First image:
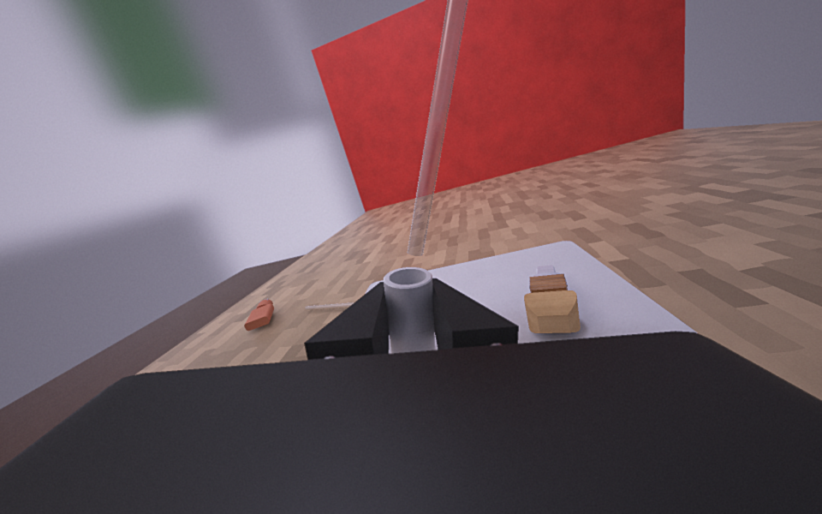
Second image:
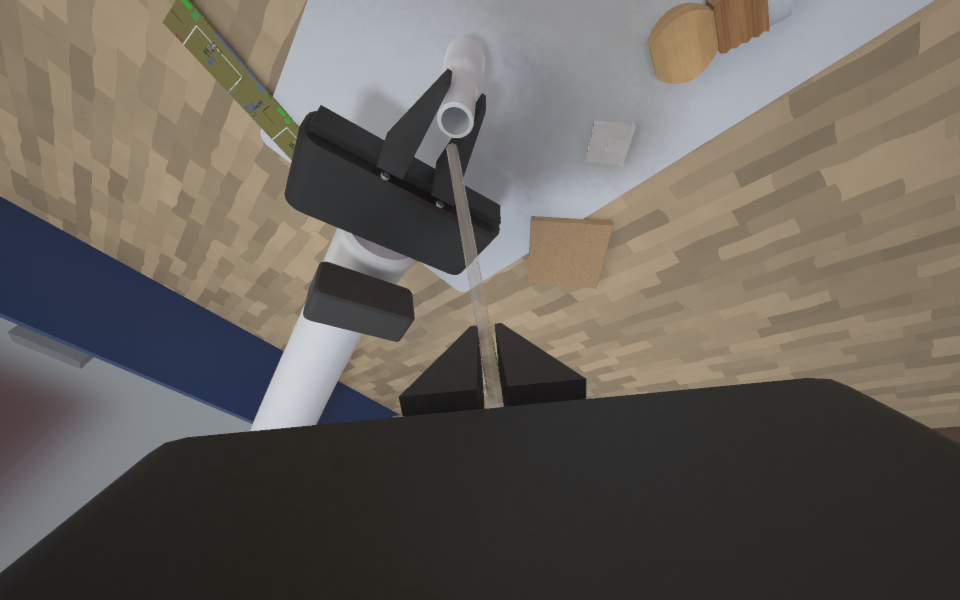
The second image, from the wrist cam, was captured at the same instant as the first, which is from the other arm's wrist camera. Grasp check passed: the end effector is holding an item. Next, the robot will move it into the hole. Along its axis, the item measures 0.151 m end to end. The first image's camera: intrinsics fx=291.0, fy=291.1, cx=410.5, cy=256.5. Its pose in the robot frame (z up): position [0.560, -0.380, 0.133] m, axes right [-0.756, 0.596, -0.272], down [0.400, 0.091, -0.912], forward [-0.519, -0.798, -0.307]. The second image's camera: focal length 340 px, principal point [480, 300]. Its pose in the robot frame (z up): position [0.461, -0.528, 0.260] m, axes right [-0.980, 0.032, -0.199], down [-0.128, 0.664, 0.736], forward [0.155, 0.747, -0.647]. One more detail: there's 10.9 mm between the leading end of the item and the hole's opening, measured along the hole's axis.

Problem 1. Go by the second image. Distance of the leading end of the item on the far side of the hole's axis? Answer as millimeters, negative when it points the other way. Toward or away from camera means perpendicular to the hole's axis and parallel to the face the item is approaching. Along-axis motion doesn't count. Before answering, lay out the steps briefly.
The second image: tip at [451, 148], hole at [455, 121]
The first image: tip at [415, 253], hole at [407, 276]
Let g be the gap along the axis, d the offset away from the second image's camera, and s the offset to the right in the second image
s ≈ 0.4 mm
In the second image it looks 11.6 mm out along the axis: 0.51 g + 0.86 d = 11.6
In the first image it looks 7.2 mm out along the axis: 0.91 g - 0.39 d + 0.15 s = 7.2
Solving: g = 10.9 mm, d = 7.0 mm
Answer: 7.0

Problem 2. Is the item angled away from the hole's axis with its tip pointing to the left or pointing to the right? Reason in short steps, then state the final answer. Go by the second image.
Tip at [451, 148]
50 mm back along its center line: [466, 230]
If it were straight, that would be at [440, 224]
The difference has a component of 27.2 px to the right
At about 2.48 px/mm, that's 27.2 / 2.48 = 11.0 mm
Its tail end leans asin(11.0 / 50) = 13° that way, so its tip points to the left
Answer: Left

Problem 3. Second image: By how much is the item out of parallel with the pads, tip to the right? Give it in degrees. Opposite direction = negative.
-4

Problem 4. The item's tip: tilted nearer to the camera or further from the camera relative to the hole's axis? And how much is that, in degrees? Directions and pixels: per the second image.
Nearer, 2°
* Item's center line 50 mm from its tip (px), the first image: [444, 81]
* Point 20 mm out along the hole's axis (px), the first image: [403, 222]
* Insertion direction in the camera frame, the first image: [0.06, 0.93, 0.36]
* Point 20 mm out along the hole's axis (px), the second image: [451, 146]
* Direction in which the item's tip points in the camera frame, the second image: [-0.16, -0.88, 0.45]
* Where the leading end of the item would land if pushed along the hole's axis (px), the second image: [454, 135]
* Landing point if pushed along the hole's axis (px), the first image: [416, 283]
